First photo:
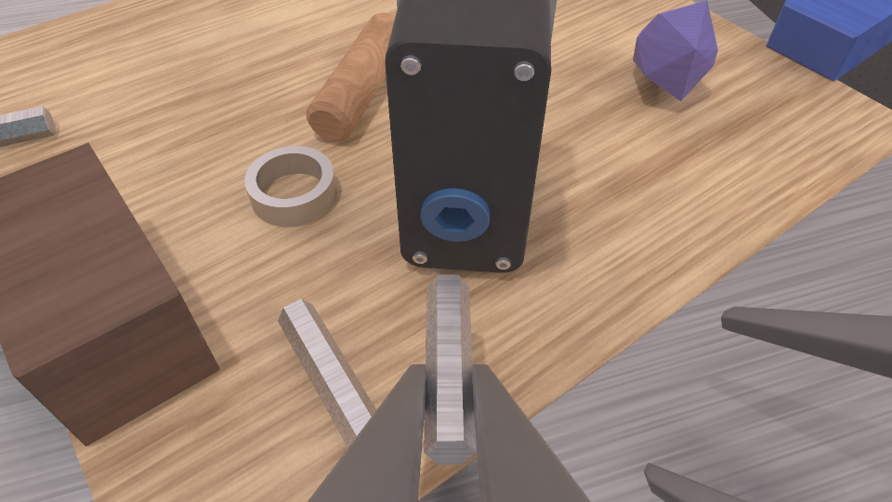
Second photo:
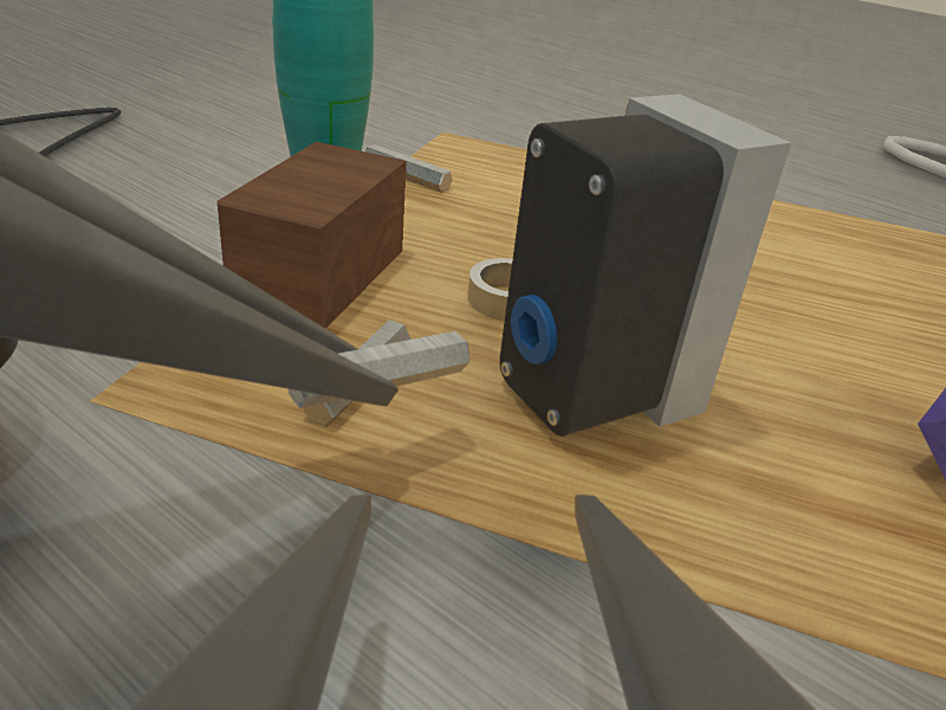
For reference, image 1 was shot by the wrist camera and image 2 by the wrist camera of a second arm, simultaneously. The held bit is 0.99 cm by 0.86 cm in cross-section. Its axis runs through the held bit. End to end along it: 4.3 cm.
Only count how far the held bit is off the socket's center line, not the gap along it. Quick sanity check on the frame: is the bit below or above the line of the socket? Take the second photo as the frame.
Below
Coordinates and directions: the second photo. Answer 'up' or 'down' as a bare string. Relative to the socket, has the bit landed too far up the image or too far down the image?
down
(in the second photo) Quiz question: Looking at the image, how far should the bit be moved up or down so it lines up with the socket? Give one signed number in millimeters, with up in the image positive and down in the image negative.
+1.1 mm
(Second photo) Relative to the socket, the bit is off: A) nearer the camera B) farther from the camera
B
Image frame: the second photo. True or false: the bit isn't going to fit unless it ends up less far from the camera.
True
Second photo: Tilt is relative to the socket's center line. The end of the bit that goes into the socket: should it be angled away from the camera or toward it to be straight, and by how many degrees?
Toward the camera, 8°
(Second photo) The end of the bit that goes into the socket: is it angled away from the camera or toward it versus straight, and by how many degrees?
Away from the camera, 8°
